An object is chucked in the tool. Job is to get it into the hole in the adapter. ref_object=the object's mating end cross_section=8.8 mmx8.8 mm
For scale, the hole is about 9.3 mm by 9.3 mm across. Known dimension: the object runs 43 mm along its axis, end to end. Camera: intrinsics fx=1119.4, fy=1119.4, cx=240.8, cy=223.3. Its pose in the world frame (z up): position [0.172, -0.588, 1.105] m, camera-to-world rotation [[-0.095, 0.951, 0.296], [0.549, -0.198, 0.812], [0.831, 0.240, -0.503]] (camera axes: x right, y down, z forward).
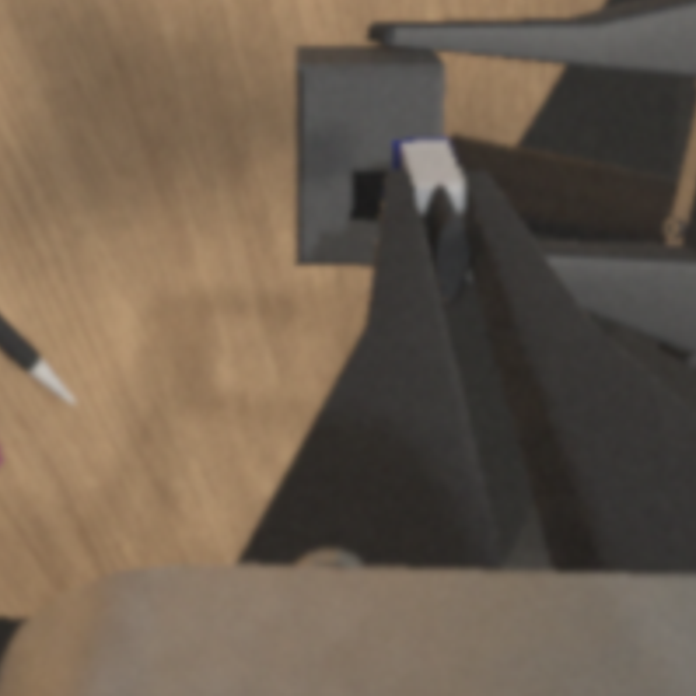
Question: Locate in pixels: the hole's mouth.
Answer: [378, 195]

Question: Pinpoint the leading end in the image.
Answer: [418, 161]

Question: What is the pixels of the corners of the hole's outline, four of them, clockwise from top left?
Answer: [351, 168], [406, 169], [404, 221], [350, 221]

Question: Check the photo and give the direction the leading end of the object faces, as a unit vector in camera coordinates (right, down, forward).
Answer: [0.05, -0.35, 0.93]

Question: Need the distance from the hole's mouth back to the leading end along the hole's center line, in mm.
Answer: 9.5

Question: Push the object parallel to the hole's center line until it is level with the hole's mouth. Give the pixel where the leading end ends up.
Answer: [412, 148]

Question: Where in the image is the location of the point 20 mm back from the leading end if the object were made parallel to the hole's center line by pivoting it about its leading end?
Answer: [432, 194]

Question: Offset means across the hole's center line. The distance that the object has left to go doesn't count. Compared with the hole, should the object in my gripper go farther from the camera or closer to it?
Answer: It should go farther from the camera.

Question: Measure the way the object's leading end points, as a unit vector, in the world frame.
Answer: [-0.06, 0.85, -0.52]

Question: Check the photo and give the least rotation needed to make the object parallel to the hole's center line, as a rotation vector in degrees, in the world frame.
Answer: [1, -2, -3]

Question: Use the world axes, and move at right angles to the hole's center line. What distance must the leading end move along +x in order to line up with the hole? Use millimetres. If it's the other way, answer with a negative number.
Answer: 8.9

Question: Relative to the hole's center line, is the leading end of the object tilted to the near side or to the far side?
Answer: Near side

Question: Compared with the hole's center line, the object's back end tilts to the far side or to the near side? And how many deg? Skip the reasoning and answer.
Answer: 4° to the far side

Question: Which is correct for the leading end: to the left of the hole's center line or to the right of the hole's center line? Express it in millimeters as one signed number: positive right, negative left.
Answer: 8.1

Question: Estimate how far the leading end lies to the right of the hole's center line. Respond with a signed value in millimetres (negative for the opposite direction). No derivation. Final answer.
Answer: 8.1
